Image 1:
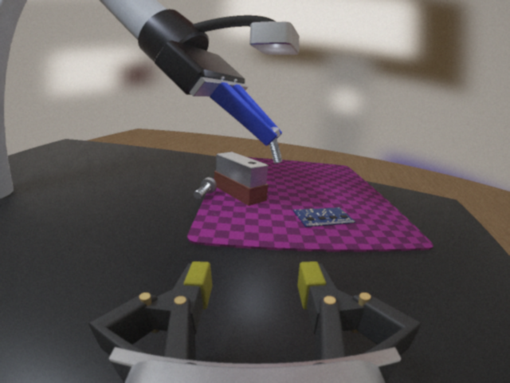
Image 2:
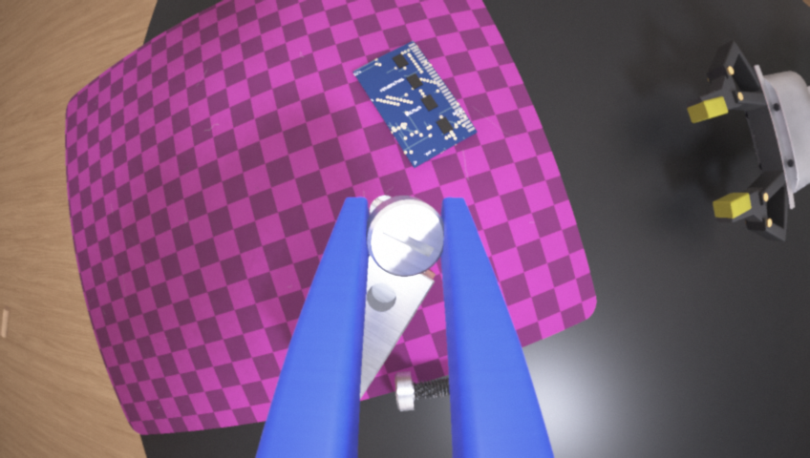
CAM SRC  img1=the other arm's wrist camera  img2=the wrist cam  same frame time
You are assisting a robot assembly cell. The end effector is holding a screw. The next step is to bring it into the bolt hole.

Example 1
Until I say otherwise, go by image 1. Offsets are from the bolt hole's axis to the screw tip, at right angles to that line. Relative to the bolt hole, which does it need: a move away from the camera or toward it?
away

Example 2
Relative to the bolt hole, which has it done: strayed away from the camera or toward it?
toward

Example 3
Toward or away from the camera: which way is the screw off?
Toward the camera

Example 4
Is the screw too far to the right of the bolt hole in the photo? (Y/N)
Y

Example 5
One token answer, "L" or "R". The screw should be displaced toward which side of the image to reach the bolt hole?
L

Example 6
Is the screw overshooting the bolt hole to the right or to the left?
right

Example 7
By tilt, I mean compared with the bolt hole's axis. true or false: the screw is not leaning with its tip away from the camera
false

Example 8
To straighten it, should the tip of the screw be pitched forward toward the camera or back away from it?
The tip should be pitched forward toward the camera.

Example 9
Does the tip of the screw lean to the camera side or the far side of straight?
It leans to the far side, by 8°.

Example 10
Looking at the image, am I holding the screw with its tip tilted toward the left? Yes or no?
No
